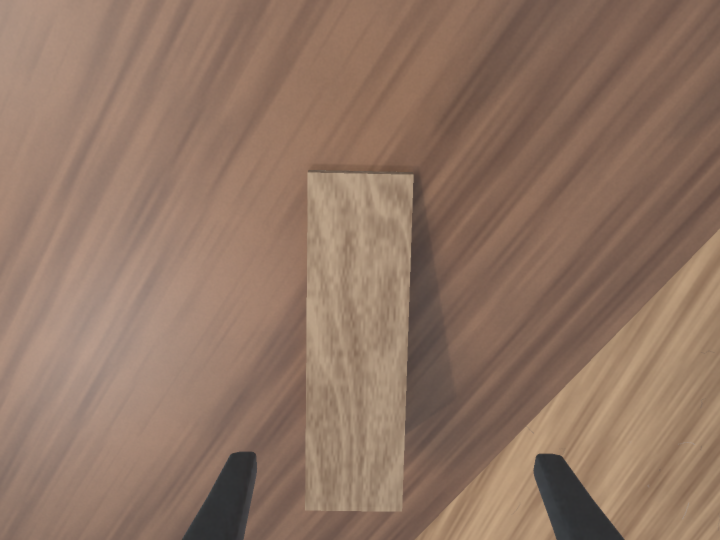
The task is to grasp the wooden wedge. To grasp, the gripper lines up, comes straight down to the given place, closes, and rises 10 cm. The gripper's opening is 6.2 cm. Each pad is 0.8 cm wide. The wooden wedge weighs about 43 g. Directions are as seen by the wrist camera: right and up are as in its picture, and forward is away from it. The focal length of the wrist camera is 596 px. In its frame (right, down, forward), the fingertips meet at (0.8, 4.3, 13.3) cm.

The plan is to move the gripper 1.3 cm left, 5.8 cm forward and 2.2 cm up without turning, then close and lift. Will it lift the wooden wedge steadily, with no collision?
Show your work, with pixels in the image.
Open fingertips: (247, 333) and (441, 335)
Their height above the table: 2.1 cm
Way in: clear.
Between the pads: nothing. They close 0.3 cm short of it.
Answer: No
